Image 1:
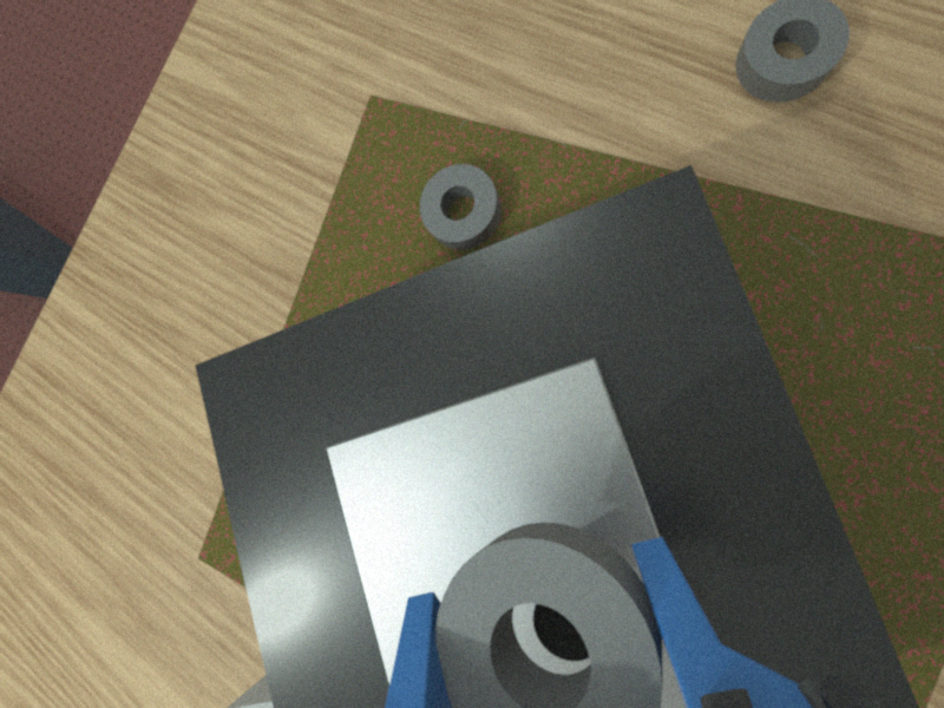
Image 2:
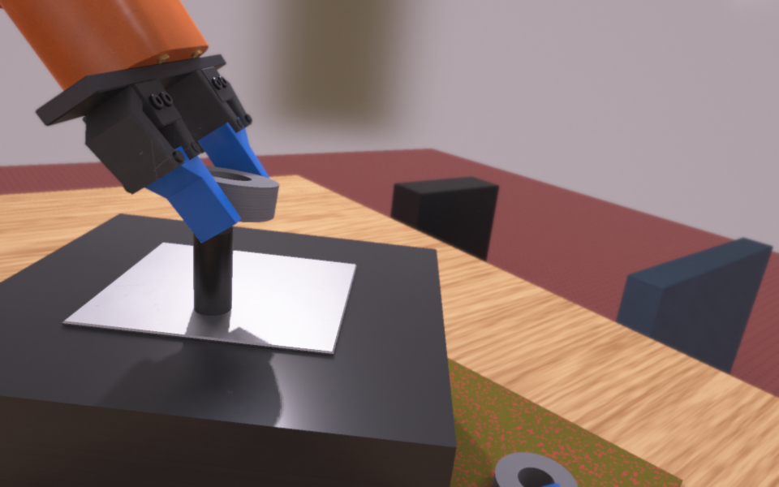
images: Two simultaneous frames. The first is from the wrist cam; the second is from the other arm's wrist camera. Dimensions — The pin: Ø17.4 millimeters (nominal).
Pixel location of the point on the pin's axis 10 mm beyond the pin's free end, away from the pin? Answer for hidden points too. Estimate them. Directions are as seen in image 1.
(567, 645)
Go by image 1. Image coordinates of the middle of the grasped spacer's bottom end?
(555, 625)
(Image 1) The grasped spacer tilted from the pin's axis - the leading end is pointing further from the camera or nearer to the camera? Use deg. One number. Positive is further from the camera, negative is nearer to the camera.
2
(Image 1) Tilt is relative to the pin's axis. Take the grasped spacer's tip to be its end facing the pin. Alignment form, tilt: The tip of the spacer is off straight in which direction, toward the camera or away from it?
The tip is off straight by 2° away from the camera.
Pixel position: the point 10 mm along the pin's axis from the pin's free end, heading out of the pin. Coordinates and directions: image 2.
(213, 207)
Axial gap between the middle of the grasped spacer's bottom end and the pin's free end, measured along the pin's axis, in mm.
9.2 mm
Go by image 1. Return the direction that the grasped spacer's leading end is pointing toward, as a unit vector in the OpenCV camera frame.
[0.38, 0.11, 0.92]
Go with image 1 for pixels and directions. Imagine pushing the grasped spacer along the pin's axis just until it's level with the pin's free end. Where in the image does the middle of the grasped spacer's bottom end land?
(558, 606)
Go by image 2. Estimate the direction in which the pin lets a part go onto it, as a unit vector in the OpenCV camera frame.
[-0.11, 0.94, 0.33]
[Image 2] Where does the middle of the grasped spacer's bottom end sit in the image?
(223, 209)
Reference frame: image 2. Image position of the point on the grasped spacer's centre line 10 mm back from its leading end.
(227, 187)
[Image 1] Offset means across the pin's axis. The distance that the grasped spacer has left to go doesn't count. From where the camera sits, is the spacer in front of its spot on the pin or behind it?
in front
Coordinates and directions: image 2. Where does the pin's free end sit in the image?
(213, 228)
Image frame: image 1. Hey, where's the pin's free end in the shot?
(569, 623)
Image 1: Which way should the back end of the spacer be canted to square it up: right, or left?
It should be canted right.
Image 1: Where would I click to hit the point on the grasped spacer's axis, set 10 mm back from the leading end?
(544, 645)
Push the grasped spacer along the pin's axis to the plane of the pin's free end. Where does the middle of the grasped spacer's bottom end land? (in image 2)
(223, 229)
